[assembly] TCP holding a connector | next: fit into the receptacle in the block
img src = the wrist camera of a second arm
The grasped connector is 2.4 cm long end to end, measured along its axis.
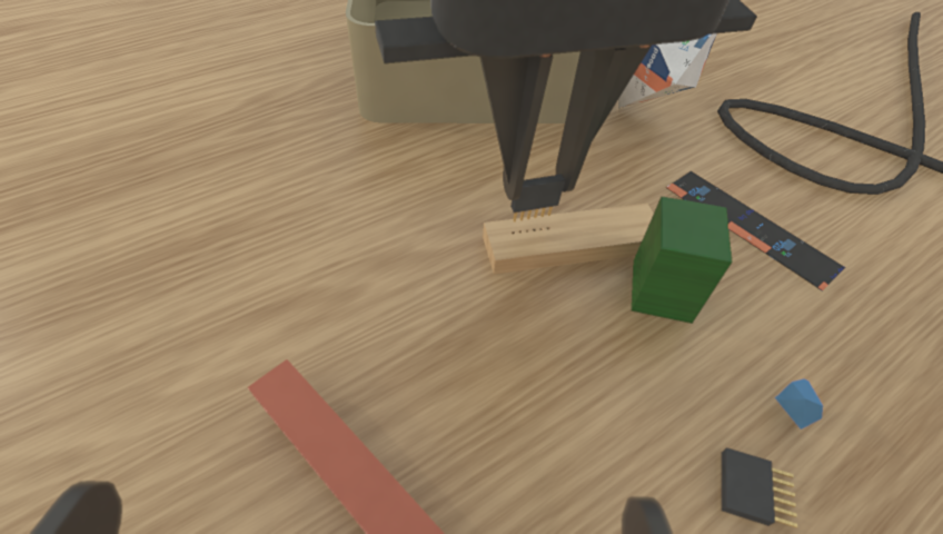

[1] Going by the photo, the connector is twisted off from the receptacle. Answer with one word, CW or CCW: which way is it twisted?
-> CCW
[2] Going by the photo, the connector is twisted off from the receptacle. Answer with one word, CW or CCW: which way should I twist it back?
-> CW
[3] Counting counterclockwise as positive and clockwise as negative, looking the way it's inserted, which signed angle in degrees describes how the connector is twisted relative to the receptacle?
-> 4.6°
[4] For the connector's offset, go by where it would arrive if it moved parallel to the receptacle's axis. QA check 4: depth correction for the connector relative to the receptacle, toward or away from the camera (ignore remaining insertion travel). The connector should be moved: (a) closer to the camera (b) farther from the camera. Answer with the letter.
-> a
